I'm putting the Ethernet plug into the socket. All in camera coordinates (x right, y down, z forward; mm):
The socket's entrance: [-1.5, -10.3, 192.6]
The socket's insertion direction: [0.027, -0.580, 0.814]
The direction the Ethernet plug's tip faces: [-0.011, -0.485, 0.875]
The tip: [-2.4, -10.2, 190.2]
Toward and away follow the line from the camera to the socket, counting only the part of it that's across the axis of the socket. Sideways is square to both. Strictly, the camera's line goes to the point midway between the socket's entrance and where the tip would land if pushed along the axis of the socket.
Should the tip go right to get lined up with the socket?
yes

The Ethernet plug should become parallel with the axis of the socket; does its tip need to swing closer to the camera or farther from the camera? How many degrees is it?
closer, 7°

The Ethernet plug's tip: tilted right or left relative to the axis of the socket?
left

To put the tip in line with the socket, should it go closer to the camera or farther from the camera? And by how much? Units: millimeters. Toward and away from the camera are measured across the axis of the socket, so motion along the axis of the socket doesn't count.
farther, 1.2 mm
